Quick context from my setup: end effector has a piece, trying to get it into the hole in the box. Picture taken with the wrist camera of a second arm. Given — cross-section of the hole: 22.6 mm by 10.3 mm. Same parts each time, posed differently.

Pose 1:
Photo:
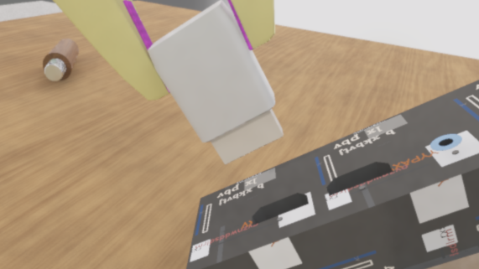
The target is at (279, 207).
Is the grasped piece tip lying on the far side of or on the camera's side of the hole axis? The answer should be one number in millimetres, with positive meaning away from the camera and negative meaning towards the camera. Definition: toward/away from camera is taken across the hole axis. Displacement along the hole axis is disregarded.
-0.4

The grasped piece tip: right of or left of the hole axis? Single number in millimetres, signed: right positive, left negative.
2.3

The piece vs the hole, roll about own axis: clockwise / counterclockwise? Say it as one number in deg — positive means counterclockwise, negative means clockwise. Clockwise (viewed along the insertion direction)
0

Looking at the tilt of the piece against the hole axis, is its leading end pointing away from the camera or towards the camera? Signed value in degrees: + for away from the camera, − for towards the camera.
0

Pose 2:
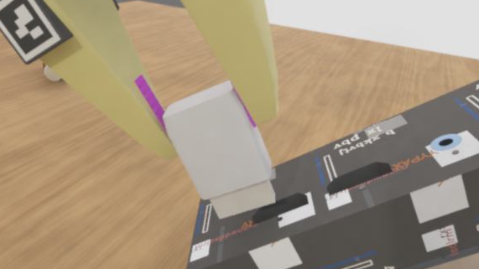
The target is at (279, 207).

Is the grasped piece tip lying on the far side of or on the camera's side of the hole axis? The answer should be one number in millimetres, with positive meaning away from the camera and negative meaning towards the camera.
2.5

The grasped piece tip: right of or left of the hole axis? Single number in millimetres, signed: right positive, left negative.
-9.8

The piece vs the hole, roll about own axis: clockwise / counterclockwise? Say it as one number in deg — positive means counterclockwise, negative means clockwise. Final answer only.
-2

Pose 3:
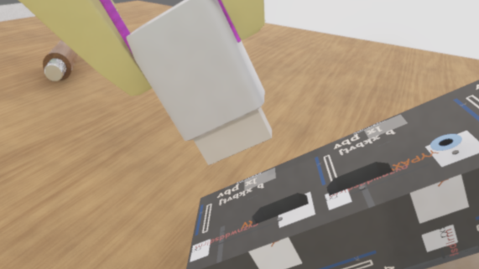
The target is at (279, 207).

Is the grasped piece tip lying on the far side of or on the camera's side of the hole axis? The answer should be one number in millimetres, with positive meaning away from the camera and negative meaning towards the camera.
-9.7

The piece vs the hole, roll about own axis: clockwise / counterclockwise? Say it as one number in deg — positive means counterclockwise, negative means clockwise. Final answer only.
-2

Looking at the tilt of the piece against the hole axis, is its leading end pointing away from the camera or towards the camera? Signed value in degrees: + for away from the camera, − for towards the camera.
0

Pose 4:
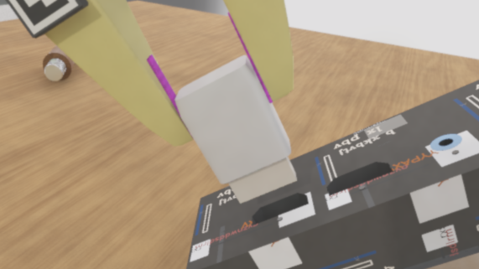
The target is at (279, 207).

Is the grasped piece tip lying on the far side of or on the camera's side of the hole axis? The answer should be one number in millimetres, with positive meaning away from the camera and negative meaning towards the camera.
0.0

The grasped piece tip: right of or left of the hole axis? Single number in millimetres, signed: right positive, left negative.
0.0

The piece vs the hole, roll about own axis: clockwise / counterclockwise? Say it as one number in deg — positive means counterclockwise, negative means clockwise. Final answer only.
0

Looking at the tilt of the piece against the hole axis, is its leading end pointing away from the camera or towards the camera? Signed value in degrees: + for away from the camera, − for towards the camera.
0

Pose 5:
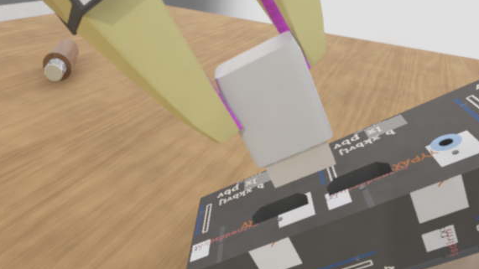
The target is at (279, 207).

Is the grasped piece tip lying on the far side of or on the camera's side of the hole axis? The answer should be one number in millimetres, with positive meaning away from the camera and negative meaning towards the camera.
-2.7

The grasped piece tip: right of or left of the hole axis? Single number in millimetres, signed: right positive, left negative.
13.9

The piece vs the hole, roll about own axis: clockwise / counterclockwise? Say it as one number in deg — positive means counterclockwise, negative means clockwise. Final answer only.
0

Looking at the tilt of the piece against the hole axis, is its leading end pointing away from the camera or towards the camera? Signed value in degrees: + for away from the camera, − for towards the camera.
3
